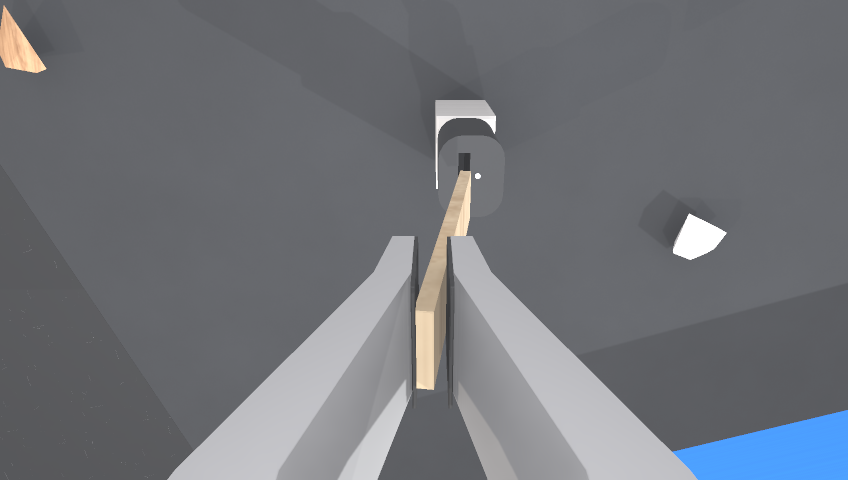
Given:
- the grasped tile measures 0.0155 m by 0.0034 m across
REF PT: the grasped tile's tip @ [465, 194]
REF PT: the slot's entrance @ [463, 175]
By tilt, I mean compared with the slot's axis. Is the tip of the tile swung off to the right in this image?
Yes.
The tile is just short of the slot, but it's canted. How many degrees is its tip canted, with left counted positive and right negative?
-8°
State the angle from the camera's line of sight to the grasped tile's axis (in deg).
19
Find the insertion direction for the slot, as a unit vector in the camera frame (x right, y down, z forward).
[0.00, -0.39, 0.92]
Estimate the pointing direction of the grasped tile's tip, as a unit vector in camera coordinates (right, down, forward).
[0.14, -0.39, 0.91]
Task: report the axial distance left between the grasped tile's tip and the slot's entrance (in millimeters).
21.4
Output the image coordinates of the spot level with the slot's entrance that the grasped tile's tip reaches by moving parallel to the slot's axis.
[461, 176]
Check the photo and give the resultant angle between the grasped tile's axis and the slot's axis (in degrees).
8
